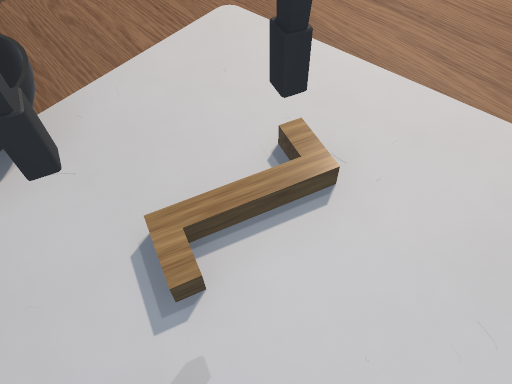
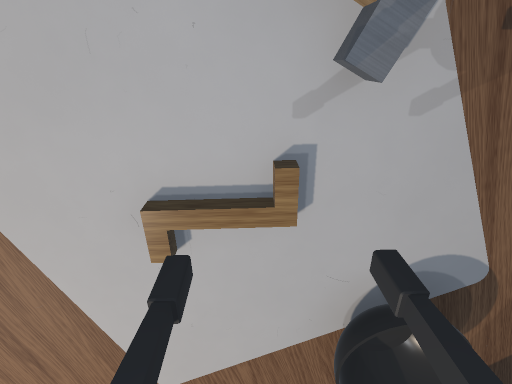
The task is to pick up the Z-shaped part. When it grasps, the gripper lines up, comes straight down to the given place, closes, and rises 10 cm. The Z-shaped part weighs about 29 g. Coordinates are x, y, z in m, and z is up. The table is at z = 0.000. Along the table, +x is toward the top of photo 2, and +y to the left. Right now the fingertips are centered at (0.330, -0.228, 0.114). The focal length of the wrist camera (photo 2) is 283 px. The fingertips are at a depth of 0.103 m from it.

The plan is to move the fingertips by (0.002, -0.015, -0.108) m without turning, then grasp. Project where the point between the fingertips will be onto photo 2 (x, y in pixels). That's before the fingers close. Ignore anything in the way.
(286, 162)

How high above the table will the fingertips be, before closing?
0.006 m

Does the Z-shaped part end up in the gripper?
Yes.
